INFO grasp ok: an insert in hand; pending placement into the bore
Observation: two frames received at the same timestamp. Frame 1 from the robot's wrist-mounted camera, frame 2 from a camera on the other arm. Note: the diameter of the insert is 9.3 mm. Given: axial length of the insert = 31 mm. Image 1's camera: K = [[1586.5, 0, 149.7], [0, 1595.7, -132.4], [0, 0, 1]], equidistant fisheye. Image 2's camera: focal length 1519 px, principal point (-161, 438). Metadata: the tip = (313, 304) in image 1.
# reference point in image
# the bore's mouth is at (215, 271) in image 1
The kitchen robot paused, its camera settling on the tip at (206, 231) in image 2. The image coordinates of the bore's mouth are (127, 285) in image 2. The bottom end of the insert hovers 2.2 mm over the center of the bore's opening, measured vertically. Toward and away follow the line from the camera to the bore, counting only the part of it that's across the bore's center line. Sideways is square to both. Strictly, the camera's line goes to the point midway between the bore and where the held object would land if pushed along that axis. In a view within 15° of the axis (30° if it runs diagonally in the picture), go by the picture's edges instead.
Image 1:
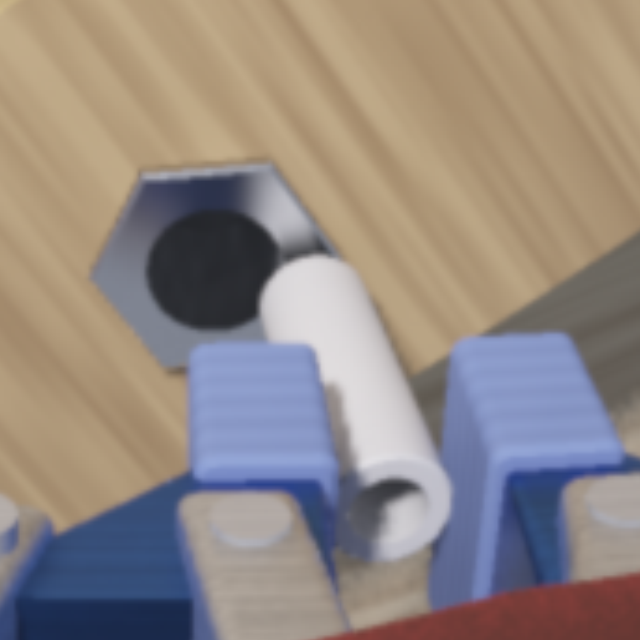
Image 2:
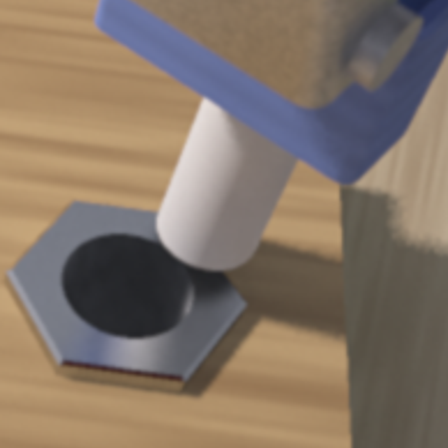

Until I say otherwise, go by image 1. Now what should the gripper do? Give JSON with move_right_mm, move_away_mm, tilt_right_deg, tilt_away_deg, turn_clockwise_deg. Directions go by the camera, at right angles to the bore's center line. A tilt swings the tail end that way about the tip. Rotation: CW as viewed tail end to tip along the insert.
{"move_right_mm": -8.0, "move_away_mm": -3.4, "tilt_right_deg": -4, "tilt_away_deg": -1, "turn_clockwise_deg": 0}
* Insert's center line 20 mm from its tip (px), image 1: (359, 429)
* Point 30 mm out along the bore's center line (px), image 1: (231, 465)
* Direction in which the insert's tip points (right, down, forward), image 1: [-0.08, -0.22, 0.97]
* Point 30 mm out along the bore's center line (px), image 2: (209, 39)
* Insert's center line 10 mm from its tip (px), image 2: (241, 152)
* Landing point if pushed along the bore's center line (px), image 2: (200, 246)
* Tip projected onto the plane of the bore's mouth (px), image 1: (311, 292)

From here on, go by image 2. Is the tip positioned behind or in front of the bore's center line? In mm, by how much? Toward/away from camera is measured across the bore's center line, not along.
7.1 mm behind
